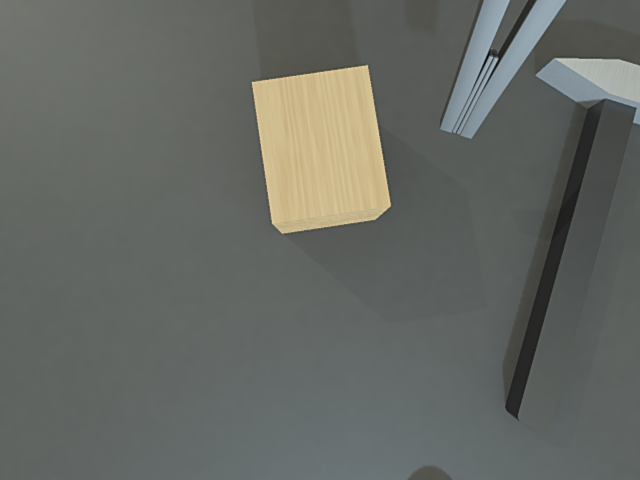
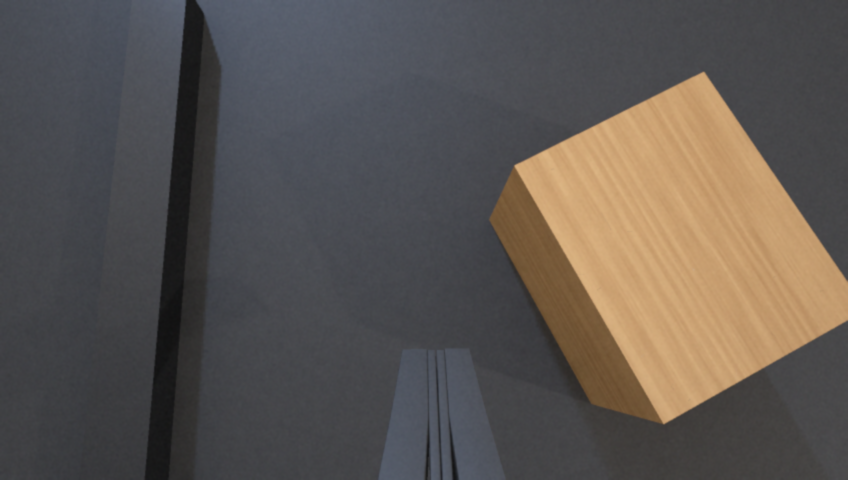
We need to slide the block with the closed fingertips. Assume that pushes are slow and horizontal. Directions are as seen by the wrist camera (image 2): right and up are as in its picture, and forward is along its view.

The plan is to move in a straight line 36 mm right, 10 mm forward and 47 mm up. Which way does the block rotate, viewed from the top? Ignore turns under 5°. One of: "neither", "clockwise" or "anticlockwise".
clockwise

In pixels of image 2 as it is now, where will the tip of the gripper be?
(571, 175)

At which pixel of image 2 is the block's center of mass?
(641, 256)

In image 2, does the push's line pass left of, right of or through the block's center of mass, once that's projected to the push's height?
Left of it

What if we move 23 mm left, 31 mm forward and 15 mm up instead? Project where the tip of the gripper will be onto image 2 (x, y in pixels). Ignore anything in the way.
(358, 290)

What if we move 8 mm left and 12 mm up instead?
(402, 315)
